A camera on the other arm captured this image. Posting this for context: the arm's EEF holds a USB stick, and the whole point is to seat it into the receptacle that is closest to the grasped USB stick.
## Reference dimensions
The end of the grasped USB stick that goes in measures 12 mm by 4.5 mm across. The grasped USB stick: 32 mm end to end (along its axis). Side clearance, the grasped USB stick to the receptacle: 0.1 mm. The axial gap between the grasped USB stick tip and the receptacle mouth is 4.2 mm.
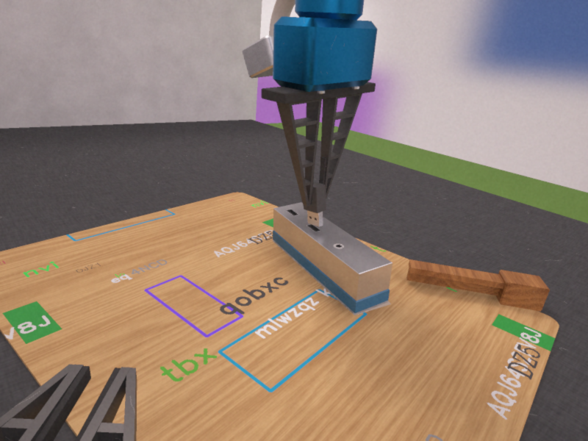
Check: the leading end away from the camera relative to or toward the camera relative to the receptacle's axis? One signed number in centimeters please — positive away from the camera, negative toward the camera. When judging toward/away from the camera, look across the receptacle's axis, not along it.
-0.22

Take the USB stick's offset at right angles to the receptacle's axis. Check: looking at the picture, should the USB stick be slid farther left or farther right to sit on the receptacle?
Farther left

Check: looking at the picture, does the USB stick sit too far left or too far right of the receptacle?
Too far right

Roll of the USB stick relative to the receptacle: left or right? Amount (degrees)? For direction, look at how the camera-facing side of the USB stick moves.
Hard to tell from this view: somewhere between 5° right and 35° right. A closer look or another angle would help.

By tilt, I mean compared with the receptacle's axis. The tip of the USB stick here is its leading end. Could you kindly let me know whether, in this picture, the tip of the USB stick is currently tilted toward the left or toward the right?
The tip is tilted toward the right.

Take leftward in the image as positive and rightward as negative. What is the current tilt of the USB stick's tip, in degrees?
-4°

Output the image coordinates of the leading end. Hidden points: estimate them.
(315, 224)

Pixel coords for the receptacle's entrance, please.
(313, 227)

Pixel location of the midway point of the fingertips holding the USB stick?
(314, 201)

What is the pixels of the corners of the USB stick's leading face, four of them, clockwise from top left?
(307, 223), (311, 221), (323, 225), (319, 227)

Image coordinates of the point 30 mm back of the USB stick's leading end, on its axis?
(313, 186)

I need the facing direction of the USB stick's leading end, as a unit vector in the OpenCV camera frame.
[0.06, 0.93, 0.37]

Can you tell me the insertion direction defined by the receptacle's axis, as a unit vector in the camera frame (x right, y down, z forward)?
[-0.02, 0.90, 0.43]

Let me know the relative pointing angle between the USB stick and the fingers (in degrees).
8°

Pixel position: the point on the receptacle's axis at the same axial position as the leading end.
(313, 223)

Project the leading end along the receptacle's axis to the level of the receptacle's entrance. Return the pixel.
(315, 229)

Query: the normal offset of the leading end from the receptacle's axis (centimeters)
0.25 cm
